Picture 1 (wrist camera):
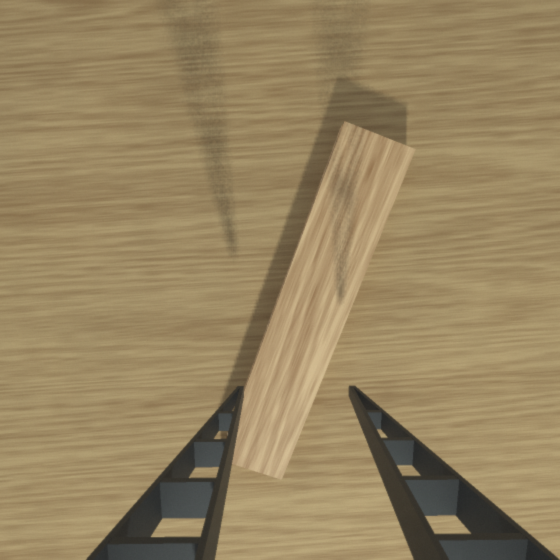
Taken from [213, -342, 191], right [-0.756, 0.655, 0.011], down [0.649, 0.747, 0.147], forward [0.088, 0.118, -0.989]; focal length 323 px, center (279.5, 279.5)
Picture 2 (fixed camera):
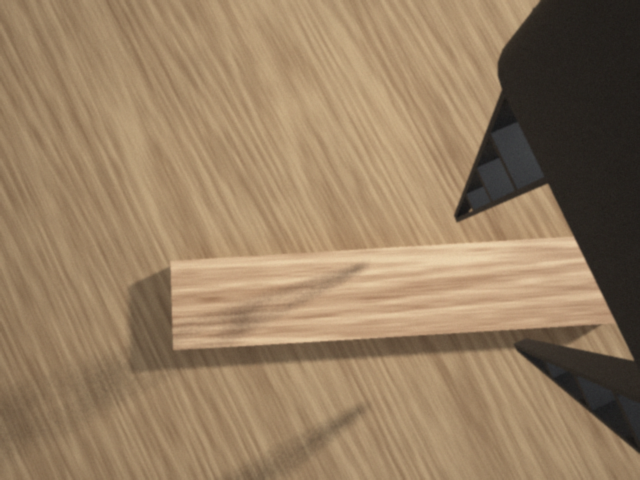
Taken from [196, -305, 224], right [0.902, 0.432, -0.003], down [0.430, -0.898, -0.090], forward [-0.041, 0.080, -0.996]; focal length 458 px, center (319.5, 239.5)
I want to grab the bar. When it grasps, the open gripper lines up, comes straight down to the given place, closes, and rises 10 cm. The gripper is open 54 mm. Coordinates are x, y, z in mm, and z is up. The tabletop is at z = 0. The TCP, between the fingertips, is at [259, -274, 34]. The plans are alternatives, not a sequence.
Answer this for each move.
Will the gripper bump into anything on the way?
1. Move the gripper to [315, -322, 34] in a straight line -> No
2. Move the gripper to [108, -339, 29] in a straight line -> No
